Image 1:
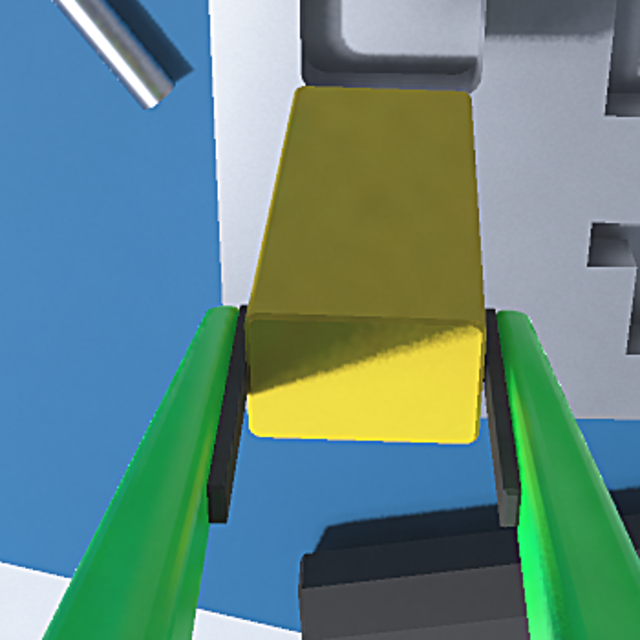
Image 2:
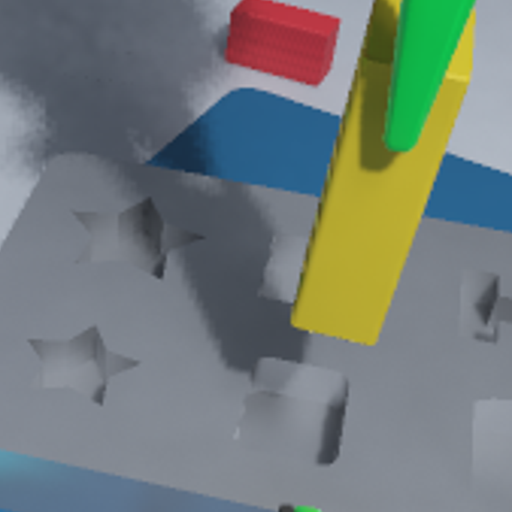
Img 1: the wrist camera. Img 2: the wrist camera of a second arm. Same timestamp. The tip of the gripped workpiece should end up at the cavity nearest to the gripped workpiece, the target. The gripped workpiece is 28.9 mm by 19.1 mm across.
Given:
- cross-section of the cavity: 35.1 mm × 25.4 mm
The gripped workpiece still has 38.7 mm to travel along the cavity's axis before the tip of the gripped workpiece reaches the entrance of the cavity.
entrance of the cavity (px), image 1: (392, 35)
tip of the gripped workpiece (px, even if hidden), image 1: (381, 139)
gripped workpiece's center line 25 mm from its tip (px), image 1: (376, 217)
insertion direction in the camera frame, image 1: [-0.01, -0.46, 0.89]
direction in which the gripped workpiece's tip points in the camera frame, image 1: [0.02, -0.50, 0.86]
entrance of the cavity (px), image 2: (294, 408)
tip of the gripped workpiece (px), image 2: (339, 296)
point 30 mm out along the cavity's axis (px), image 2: (314, 317)
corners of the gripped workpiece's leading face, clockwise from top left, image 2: (308, 250), (384, 268), (372, 346), (291, 326)
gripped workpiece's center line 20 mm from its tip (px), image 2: (361, 225)
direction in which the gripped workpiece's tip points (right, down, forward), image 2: [-0.10, 0.68, 0.73]
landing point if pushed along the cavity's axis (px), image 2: (309, 417)
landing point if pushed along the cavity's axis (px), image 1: (381, 55)

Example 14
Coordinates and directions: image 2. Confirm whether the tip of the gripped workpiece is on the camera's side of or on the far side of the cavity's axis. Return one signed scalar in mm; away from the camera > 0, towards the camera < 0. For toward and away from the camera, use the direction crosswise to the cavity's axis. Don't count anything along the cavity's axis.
-2

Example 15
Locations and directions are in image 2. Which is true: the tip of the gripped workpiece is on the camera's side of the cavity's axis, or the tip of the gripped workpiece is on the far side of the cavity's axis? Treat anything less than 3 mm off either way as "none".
none

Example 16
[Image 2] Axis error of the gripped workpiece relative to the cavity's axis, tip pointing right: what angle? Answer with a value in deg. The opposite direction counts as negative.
-3

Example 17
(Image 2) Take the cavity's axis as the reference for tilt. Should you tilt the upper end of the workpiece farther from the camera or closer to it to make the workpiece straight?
farther

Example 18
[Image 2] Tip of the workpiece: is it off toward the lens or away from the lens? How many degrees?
Away from the lens, 2°

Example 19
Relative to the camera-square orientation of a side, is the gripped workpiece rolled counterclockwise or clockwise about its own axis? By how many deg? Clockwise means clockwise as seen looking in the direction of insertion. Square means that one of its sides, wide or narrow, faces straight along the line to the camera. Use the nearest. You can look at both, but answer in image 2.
4° counterclockwise

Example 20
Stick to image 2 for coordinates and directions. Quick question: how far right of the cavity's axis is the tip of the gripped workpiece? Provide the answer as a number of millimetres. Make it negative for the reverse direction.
4

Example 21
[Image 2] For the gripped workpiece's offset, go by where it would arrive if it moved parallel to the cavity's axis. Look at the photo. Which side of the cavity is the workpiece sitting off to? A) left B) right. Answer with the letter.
B

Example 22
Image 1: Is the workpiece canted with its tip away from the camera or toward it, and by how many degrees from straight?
Tip toward the camera, 3°

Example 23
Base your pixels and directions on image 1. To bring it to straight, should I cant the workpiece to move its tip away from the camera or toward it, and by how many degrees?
Tip away from the camera, 3°
